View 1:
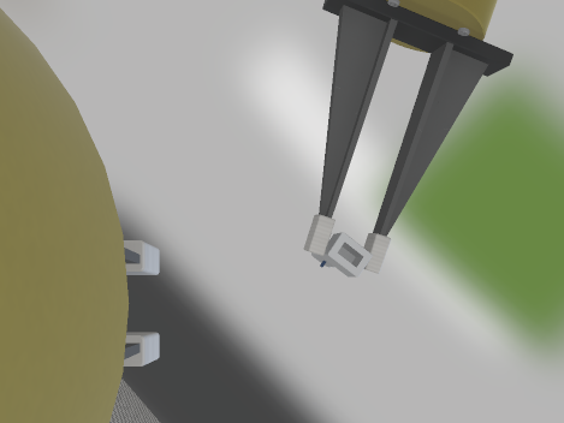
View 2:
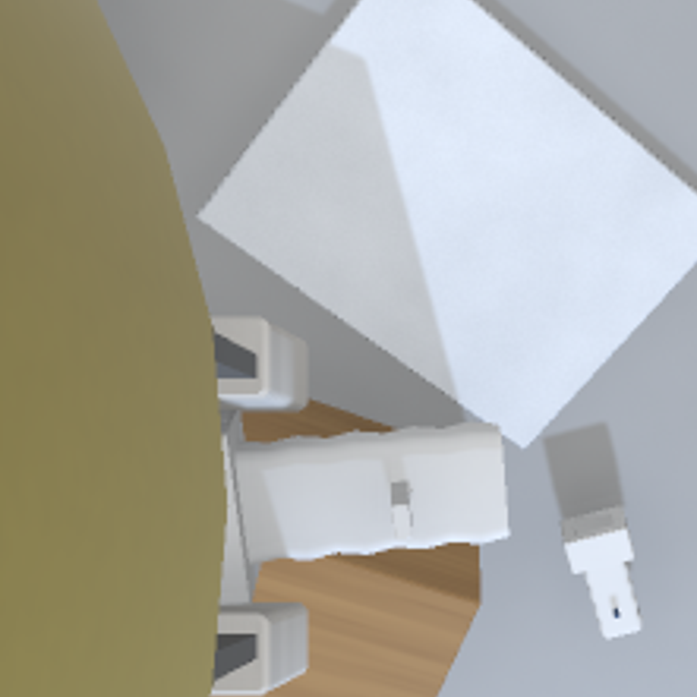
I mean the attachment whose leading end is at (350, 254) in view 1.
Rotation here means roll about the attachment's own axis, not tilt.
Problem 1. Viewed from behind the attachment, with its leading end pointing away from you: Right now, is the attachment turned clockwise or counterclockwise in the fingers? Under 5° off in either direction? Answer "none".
counterclockwise
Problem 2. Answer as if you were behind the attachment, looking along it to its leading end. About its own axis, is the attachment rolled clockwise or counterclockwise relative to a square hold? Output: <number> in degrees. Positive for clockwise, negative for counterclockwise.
-18
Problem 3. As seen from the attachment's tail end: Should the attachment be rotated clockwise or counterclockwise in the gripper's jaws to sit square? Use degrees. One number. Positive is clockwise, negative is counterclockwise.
18
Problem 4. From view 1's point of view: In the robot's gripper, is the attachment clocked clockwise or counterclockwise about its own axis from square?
clockwise
